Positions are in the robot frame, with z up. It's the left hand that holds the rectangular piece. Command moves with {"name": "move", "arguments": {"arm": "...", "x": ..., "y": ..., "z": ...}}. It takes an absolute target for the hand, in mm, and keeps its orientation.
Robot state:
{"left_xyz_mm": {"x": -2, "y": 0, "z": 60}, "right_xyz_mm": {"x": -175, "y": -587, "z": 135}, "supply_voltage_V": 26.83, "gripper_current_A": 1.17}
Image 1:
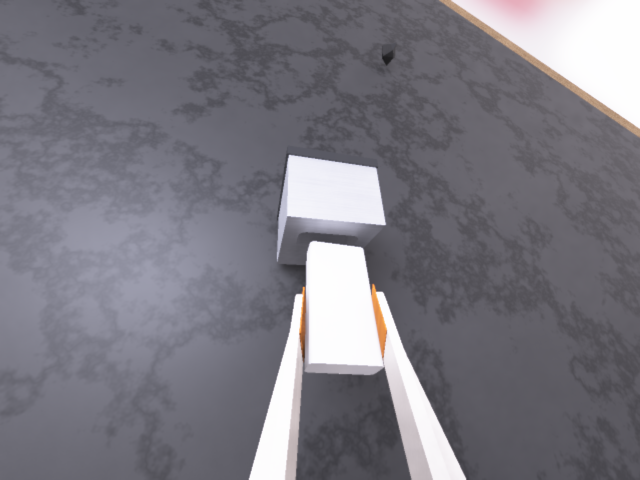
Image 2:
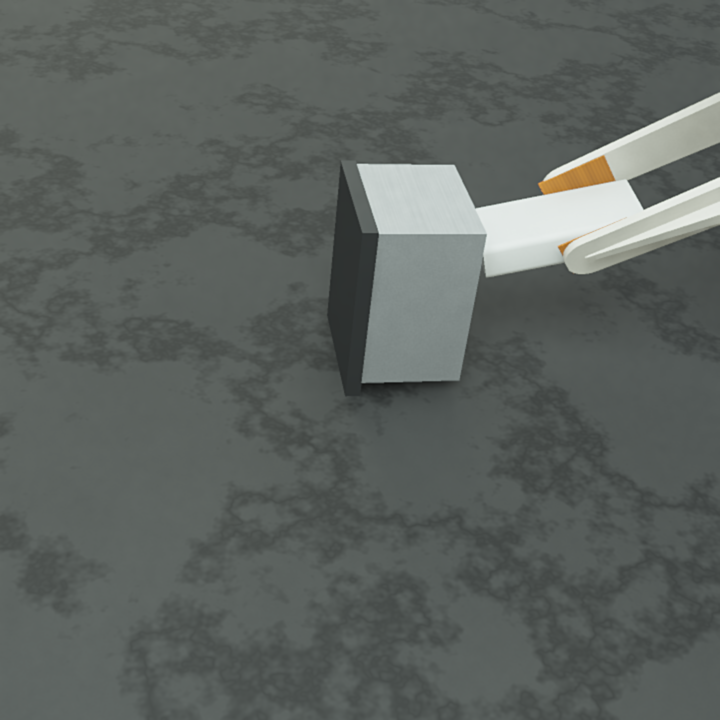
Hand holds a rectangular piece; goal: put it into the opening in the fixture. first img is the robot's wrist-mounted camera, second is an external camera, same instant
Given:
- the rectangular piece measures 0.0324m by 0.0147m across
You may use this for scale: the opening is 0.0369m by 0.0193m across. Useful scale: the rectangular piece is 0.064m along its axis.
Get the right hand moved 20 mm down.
{"name": "move", "arguments": {"arm": "right", "x": -175, "y": -587, "z": 115}}
